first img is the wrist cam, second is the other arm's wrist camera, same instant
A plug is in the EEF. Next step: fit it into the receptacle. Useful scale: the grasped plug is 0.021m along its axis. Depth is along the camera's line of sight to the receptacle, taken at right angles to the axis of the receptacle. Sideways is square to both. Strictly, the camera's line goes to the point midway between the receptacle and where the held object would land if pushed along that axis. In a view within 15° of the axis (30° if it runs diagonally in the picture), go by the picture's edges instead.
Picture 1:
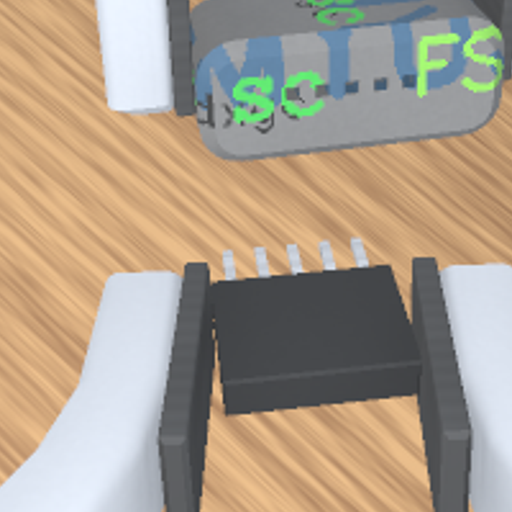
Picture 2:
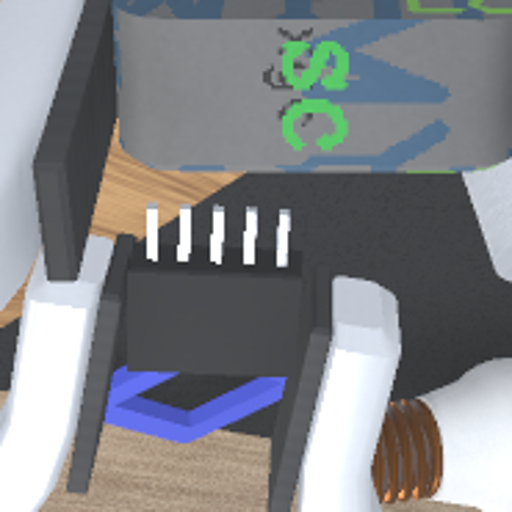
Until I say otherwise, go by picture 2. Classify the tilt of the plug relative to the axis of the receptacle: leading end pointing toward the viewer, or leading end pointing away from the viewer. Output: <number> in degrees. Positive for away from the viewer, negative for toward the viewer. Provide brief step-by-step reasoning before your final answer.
Leading end at [218, 209]
20 mm back along its center line: [213, 351]
If it were straight, that would be at [222, 362]
The difference has a component of 10.4 px away from the viewer
At about 6.33 px/mm, that's 10.4 / 6.33 = 1.6 mm
Its rear end leans asin(1.6 / 20) = 5° that way, so its leading end points toward the viewer
Answer: -5
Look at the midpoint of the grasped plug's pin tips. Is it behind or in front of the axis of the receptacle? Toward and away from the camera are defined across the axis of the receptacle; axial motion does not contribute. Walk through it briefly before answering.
Picture 2: leading end at [218, 209], receptacle at [315, 141]
Picture 1: leading end at [291, 248], receptacle at [352, 88]
Let g be the gap along the axis, d the offset away from picture 2's camera, and s the offset to the right in picture 2
s ≈ -9.7 mm
In picture 2 it looks 7.0 mm out along the axis: 0.85 g - 0.53 d - 0.03 s = 7.0
In picture 1 it looks 11.7 mm out along the axis: 0.48 g + 0.76 d + 0.43 s = 11.7
Solving: g = 15.0 mm, d = 11.4 mm
Answer: behind
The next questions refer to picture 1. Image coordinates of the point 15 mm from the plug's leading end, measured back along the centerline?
[313, 343]
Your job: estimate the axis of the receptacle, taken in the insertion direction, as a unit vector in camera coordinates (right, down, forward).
[-0.18, -0.47, 0.86]
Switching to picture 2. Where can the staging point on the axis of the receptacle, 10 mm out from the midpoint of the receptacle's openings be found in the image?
[315, 231]
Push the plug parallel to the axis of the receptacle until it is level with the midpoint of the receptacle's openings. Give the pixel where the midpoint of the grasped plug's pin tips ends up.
[215, 84]
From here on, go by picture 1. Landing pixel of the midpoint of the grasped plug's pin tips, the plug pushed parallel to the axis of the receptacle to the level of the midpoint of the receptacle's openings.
[267, 179]
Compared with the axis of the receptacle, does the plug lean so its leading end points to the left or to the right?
right
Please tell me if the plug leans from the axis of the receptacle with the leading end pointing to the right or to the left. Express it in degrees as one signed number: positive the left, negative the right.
-5
